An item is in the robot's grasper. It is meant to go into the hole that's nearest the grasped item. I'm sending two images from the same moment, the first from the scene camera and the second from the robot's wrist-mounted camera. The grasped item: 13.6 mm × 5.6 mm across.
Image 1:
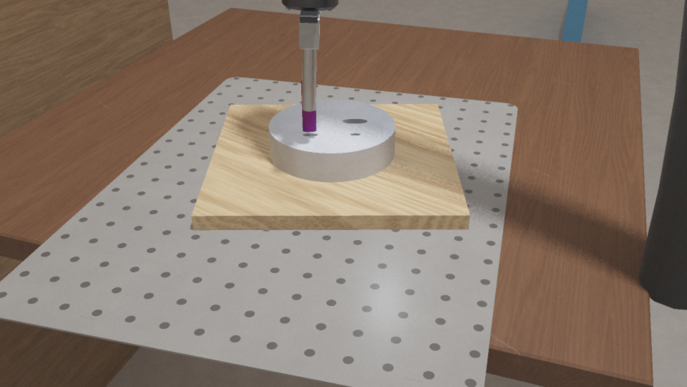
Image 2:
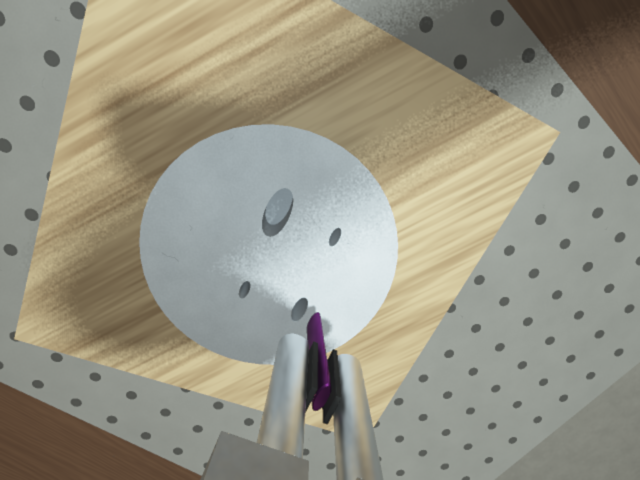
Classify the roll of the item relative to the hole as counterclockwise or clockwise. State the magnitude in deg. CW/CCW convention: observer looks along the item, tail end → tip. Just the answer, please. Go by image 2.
1° counterclockwise
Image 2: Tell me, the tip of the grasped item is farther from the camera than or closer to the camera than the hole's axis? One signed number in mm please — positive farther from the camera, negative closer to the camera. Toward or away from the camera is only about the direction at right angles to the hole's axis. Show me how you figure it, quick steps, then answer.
Image 2: tip at (313, 322), hole at (299, 309)
Image 1: tip at (309, 131), hole at (310, 134)
Let g be the gap along the axis, d the offset away from image 2's camera, and s the offset to the right in image 2
s ≈ 7.0 mm
In image 2 it looks 6.6 mm out along the axis: 0.5 g + 0.86 d - 0.03 s = 6.6
In image 1 it looks 3.3 mm out along the axis: 0.9 g - 0.18 d - 0.4 s = 3.3
Solving: g = 7.5 mm, d = 3.6 mm
=> 3.6
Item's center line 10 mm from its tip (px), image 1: (309, 121)
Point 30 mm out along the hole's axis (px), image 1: (309, 106)
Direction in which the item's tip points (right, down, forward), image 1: [0.00, 0.86, 0.51]
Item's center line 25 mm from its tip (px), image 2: (316, 352)
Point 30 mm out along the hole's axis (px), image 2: (300, 343)
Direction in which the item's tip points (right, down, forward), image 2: [-0.08, -0.32, 0.94]
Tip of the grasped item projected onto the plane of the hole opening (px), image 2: (312, 314)
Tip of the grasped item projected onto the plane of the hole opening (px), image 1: (309, 138)
